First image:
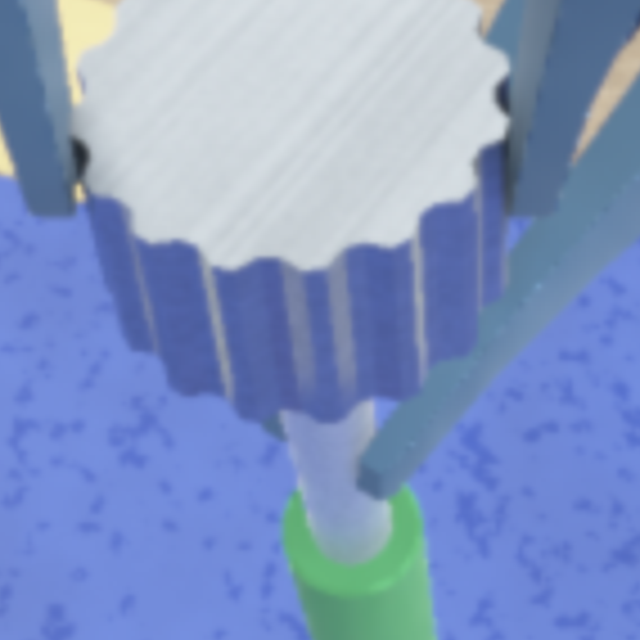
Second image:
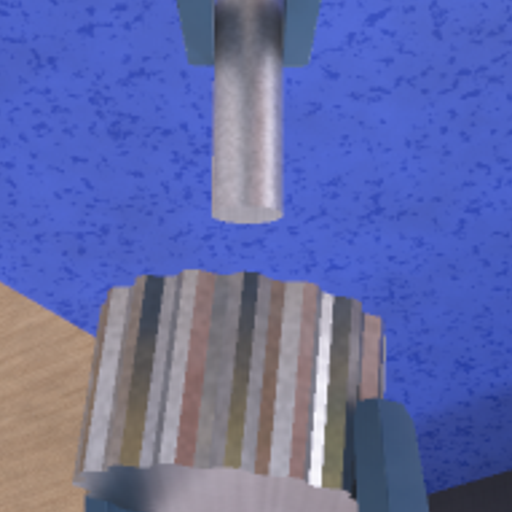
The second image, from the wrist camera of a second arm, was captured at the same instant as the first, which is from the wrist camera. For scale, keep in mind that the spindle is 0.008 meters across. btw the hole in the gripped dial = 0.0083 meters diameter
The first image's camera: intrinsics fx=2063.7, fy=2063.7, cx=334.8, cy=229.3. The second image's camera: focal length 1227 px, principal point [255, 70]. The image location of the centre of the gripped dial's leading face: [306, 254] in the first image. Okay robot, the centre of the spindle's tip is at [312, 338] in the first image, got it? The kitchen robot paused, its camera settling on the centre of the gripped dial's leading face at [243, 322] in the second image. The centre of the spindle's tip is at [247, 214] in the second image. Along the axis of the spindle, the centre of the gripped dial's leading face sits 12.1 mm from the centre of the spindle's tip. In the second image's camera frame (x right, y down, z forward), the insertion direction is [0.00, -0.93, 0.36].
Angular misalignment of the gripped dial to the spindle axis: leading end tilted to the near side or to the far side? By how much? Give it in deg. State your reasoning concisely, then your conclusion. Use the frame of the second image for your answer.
If it were straight, the gripped dial would be seen about 81° from end-on
It's seen about 72° from end-on
Its tail end leans 81 - 72 = 9° to the near side, so its leading end points to the far side
Final answer: 9 degrees to the far side
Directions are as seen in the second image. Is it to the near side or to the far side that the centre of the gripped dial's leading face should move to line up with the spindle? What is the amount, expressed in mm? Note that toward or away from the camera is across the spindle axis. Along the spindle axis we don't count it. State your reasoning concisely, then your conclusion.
The second image: leading end at [243, 322], spindle at [247, 214]
The first image: leading end at [306, 254], spindle at [312, 338]
Let g be the gap along the axis, d the offset away from the second image's camera, and s the offset to the right in the second image
s ≈ -0.3 mm
In the second image it looks 11.4 mm out along the axis: 0.97 g + 0.25 d = 11.4
In the first image it looks 6.3 mm out along the axis: 0.42 g - 0.64 d - 0.65 s = 6.3
Solving: g = 12.2 mm, d = -1.6 mm
Final answer: 1.6 mm to the far side
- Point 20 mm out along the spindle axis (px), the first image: [288, 223]
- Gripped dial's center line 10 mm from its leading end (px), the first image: [296, 169]
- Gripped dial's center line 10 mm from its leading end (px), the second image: [233, 416]
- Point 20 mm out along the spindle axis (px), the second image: [246, 400]
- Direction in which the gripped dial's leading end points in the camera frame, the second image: [0.09, -0.86, 0.50]
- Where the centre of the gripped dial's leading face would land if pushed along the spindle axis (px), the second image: [244, 211]
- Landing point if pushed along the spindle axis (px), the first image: [320, 321]
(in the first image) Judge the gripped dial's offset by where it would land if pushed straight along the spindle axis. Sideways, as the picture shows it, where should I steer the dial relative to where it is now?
Further left
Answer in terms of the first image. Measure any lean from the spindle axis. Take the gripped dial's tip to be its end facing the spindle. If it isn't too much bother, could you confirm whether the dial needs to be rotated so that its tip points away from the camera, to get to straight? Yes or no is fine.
Yes
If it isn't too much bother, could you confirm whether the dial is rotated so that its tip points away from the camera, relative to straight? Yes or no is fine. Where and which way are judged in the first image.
No
